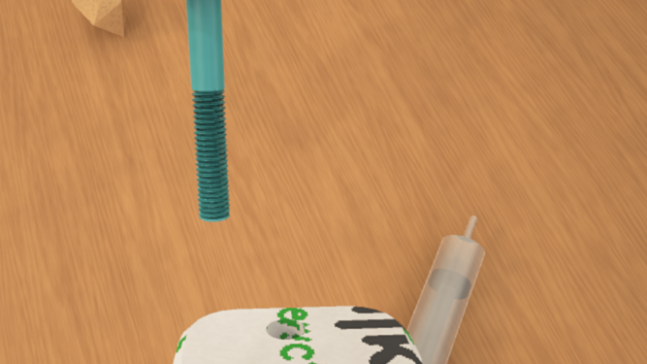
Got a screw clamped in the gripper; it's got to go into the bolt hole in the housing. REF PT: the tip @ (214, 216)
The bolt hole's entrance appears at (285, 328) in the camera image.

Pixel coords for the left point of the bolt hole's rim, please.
(266, 329)
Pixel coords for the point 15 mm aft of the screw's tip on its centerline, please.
(208, 95)
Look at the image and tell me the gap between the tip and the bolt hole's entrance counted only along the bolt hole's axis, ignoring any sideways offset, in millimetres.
16.8
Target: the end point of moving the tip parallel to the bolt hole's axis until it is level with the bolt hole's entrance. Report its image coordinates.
(220, 333)
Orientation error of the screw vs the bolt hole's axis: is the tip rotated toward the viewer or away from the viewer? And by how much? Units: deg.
0 degrees
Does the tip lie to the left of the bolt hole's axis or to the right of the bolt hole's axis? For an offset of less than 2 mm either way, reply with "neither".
Left
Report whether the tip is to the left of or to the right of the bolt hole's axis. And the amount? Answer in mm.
8.9 mm left
